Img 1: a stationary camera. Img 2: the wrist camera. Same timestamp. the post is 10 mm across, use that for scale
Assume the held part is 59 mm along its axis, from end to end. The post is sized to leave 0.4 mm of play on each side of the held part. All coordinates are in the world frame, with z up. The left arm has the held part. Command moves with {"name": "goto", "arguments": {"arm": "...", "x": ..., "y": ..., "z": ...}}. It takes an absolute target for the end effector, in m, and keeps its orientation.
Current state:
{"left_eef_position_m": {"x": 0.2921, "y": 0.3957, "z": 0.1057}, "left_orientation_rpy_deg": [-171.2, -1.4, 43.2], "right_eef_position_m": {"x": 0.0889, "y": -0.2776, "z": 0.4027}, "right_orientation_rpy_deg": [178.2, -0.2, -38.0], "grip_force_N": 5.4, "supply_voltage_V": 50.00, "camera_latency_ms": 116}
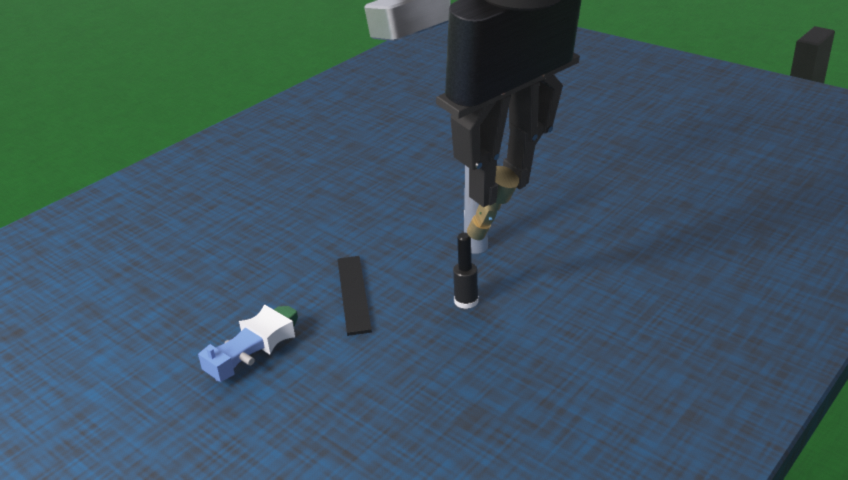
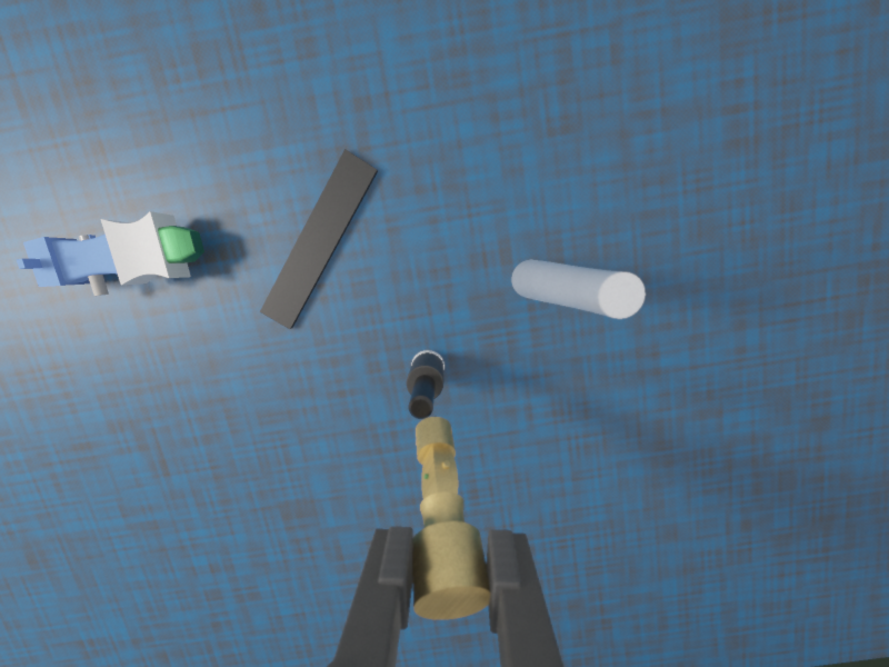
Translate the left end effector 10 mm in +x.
{"name": "goto", "arguments": {"arm": "left", "x": 0.3021, "y": 0.3957, "z": 0.1057}}
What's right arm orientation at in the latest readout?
[178.2, -0.2, -38.0]
